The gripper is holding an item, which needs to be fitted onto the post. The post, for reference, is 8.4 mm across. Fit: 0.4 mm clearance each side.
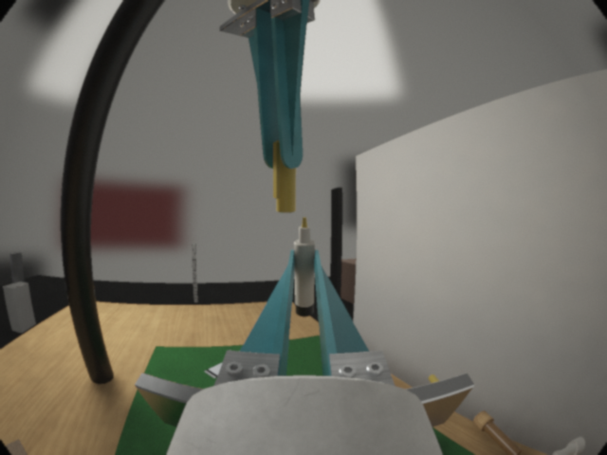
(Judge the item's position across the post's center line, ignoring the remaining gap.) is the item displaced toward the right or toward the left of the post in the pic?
toward the left
